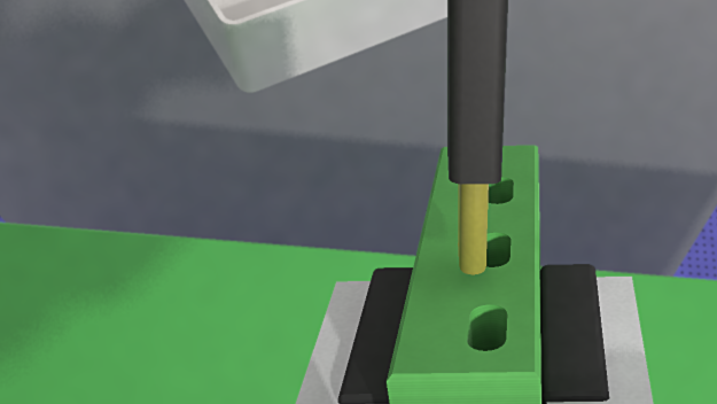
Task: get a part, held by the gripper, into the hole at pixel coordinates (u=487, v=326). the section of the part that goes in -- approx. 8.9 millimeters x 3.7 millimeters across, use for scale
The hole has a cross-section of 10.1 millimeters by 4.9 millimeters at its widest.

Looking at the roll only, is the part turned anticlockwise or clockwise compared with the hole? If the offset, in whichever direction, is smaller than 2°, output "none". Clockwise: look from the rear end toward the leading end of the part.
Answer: Anticlockwise

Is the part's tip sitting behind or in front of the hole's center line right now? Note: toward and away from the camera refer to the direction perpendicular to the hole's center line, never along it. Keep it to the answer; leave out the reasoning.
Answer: Behind

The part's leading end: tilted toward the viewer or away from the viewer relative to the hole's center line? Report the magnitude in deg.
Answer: 1° away

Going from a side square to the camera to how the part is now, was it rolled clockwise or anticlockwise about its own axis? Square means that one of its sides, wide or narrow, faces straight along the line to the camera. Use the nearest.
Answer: Anticlockwise

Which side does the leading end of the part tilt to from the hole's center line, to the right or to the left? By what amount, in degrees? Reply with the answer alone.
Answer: 4° left

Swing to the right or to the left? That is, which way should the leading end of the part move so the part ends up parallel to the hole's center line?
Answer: Right
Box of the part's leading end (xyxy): [458, 242, 485, 274]
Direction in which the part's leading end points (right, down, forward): [-0.05, 0.84, 0.55]
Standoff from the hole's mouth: 3 mm
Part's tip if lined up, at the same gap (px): (486, 310)
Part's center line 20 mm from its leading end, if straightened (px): (462, 121)
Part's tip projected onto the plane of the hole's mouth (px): (472, 273)
